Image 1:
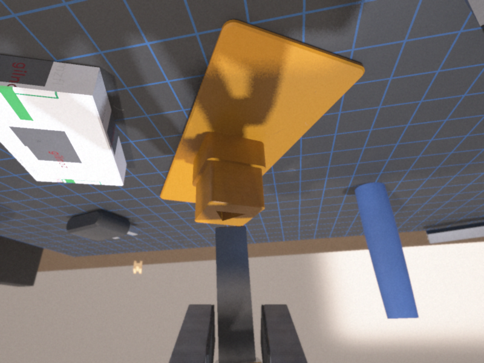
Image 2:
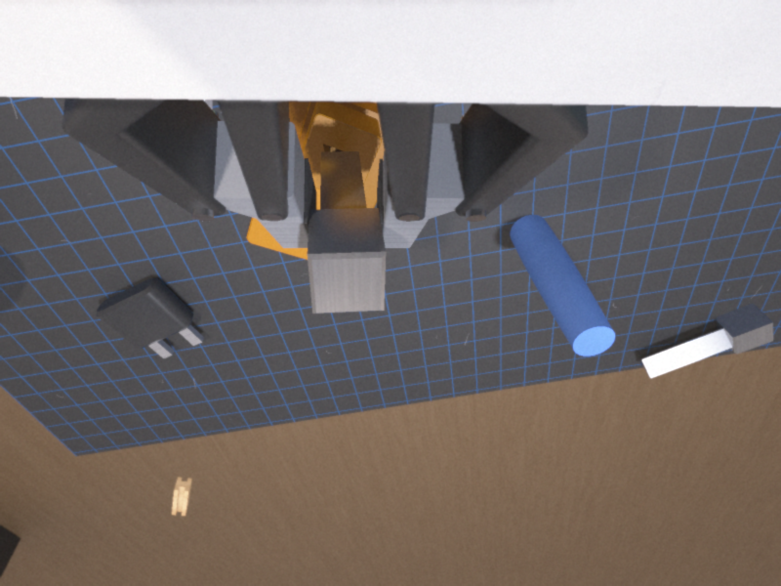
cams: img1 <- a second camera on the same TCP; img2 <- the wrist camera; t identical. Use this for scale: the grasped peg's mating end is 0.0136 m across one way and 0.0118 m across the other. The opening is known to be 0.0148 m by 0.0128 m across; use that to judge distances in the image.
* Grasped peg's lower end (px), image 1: (230, 228)
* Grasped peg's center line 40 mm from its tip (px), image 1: (235, 327)
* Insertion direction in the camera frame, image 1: [-0.03, -0.90, 0.44]

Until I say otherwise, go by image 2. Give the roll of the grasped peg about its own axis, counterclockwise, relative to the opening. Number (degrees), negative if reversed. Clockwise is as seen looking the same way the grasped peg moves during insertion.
+21

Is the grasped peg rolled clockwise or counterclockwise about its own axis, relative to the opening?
Counterclockwise
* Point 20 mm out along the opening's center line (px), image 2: (337, 183)
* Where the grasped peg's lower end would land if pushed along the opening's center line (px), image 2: (340, 153)
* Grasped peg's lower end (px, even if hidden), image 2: (340, 161)
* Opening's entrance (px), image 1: (228, 215)
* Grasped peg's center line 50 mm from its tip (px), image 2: (344, 233)
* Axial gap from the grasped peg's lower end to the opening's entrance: 7.3 mm
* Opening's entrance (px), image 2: (337, 160)

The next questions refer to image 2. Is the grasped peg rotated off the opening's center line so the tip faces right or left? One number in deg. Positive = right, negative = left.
-2

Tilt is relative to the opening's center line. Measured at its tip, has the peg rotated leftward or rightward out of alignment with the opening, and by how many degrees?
Leftward, 2°
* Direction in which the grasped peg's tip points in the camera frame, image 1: [-0.06, -0.90, 0.44]

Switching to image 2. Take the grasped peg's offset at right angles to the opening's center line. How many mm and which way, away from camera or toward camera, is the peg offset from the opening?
2.8 mm toward the camera.

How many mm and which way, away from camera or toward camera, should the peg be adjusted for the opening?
2.8 mm away from the camera.
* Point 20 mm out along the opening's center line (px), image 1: (228, 258)
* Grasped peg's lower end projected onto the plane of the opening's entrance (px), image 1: (230, 213)

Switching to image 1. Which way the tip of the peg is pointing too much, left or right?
It points too much to the left.

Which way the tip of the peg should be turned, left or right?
It should be turned to the right.
